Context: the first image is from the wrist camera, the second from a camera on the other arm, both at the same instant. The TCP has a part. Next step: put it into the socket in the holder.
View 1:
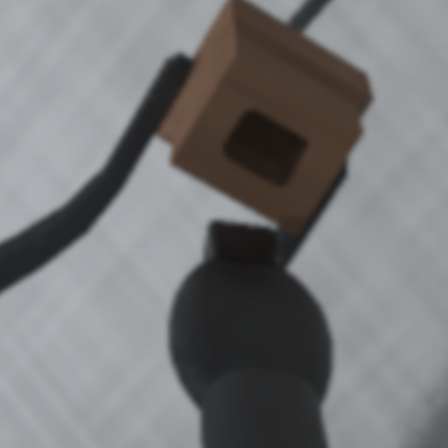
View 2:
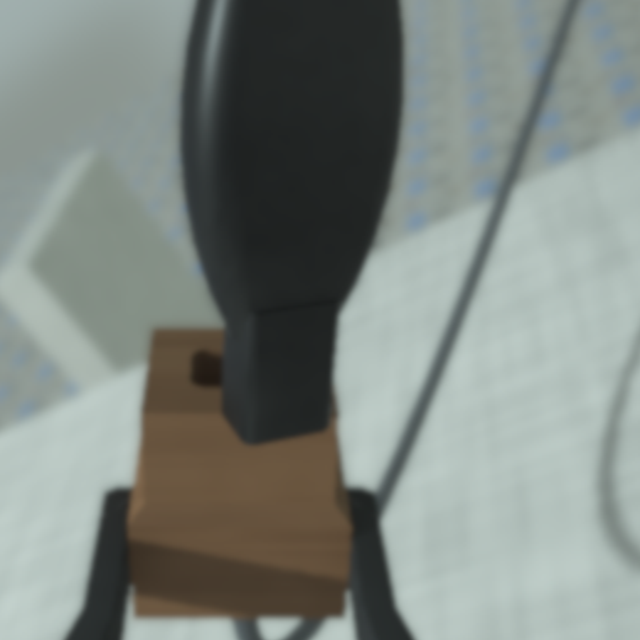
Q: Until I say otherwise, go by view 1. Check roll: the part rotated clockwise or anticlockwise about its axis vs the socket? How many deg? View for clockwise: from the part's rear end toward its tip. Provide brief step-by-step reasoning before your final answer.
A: Across its tip, its midline runs from [204, 239] to [272, 248]
Matched to the socket, that would run from [208, 228] to [267, 259]
So it's rolled about 22° anticlockwise
Answer: anticlockwise, 22 degrees
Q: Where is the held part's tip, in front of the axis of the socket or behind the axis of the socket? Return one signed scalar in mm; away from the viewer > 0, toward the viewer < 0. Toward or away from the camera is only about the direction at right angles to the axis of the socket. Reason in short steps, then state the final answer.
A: View 1: tip at [238, 244], socket at [266, 148]
View 2: tip at [275, 421], socket at [239, 367]
Let g be the gap along the axis, d the offset away from view 1's camera, and s the offset to the right in view 1
s ≈ -3.4 mm
In view 1 it looks 10.9 mm out along the axis: 0.33 g + 0.95 d + 0.03 s = 10.9
In view 2 it looks -4.4 mm out along the axis: 0.85 g - 0.45 d + 0.28 s = -4.4
Solving: g = 1.8 mm, d = 11.0 mm
Answer: 11.0
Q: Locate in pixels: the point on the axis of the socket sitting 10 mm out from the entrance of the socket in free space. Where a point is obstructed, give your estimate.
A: [267, 179]
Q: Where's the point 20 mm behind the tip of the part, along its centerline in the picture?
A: [247, 315]
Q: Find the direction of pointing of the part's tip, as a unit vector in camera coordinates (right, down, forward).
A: [-0.11, -0.44, 0.89]
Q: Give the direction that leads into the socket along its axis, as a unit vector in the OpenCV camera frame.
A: [-0.06, -0.46, 0.89]
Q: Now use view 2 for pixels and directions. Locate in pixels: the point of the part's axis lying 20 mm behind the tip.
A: [288, 191]
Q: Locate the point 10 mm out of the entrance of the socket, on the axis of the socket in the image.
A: [239, 270]
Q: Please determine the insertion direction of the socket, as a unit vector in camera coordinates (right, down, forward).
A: [0.00, 0.88, 0.48]
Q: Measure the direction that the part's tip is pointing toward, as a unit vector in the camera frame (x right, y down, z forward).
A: [-0.03, 0.90, 0.44]
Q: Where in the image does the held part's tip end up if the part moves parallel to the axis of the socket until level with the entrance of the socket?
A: [275, 438]
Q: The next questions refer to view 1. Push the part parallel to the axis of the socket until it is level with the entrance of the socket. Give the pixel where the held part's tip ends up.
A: [238, 238]
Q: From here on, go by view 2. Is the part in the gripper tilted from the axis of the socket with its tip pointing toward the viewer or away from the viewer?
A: toward
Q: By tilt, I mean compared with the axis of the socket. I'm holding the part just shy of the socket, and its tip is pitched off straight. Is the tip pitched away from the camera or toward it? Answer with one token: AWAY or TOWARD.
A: TOWARD
